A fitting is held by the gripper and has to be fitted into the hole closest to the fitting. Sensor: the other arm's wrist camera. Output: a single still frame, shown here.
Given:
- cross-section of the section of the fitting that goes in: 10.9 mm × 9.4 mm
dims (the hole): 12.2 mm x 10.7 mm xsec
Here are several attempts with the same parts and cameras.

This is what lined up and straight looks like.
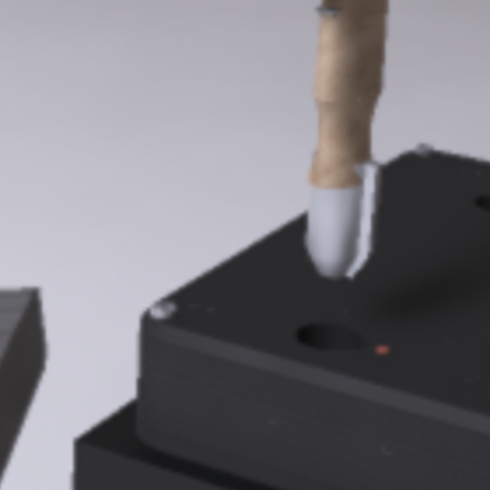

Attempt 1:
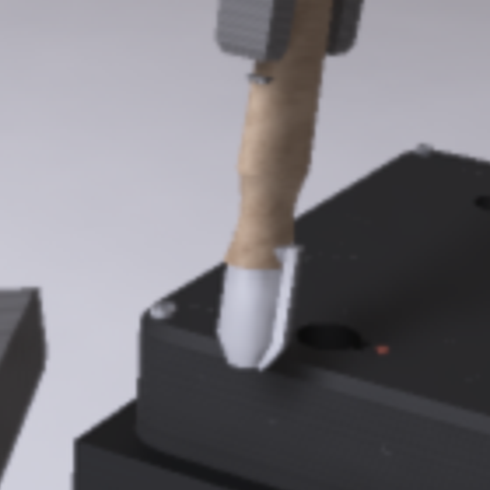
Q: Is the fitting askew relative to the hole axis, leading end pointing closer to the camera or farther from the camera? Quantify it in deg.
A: 8° closer
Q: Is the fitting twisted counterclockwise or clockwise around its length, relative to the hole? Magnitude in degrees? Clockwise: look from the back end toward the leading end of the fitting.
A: 1° counterclockwise
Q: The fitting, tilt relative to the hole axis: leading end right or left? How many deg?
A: 5° left
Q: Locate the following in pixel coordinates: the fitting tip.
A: (244, 362)
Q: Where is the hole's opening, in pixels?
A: (328, 336)
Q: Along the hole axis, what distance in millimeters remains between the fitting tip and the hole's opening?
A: 2.6 mm

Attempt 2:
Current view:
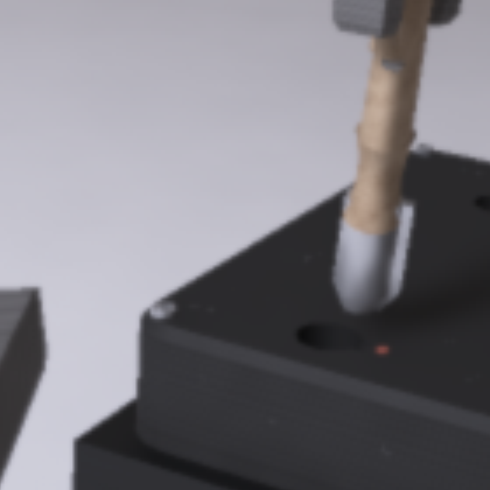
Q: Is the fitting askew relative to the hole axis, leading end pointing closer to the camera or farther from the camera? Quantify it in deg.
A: 3° farther
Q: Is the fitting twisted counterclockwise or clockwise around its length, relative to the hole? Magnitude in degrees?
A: 18° counterclockwise
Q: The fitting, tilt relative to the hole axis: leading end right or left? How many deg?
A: 4° left
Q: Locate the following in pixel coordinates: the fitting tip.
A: (358, 306)
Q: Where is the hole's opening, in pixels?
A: (328, 336)
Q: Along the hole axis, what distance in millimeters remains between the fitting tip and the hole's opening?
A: 5.1 mm

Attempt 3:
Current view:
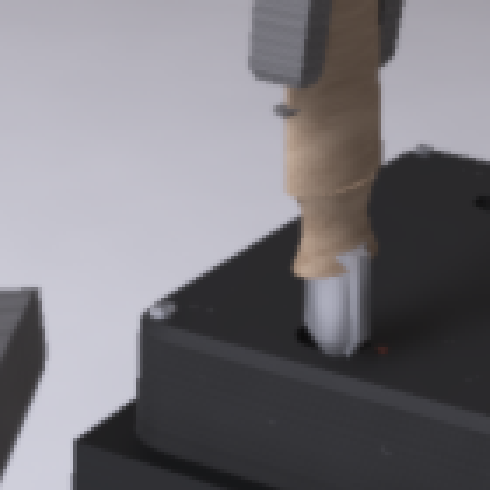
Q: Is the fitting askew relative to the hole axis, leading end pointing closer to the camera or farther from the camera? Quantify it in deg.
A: 9° farther
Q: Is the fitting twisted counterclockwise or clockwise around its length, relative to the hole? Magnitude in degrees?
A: 21° clockwise
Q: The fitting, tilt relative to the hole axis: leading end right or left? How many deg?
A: 5° right
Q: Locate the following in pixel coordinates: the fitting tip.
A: (337, 345)
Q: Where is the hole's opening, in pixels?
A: (328, 336)
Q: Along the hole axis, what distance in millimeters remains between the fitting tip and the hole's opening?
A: 1.5 mm

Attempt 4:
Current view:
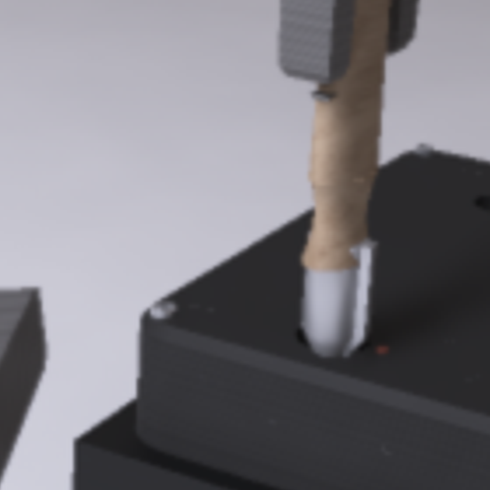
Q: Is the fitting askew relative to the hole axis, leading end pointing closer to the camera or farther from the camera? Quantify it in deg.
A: 0°
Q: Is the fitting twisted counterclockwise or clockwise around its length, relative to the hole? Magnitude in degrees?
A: 0°
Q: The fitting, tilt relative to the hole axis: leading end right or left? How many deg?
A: 0°
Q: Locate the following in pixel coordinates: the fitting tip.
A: (329, 350)
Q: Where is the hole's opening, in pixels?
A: (328, 336)
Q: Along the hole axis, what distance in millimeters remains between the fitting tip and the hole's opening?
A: 0.1 mm

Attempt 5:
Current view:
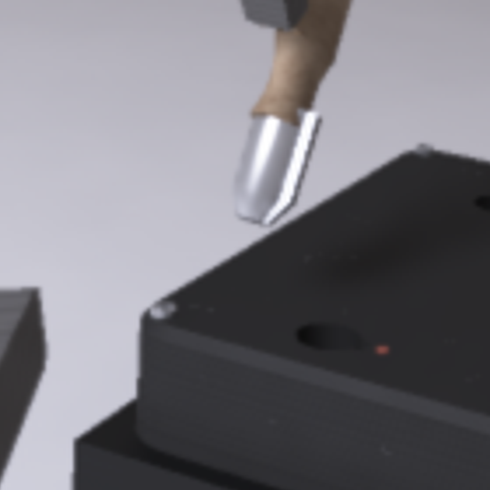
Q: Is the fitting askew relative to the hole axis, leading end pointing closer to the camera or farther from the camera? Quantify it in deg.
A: 29° closer
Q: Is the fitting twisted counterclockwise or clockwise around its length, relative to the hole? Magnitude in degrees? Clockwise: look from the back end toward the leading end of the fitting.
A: 1° clockwise
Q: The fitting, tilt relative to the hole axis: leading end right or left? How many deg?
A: 13° left
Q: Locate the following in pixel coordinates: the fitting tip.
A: (251, 220)
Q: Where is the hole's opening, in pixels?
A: (328, 336)
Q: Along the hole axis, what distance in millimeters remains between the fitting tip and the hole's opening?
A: 16.0 mm
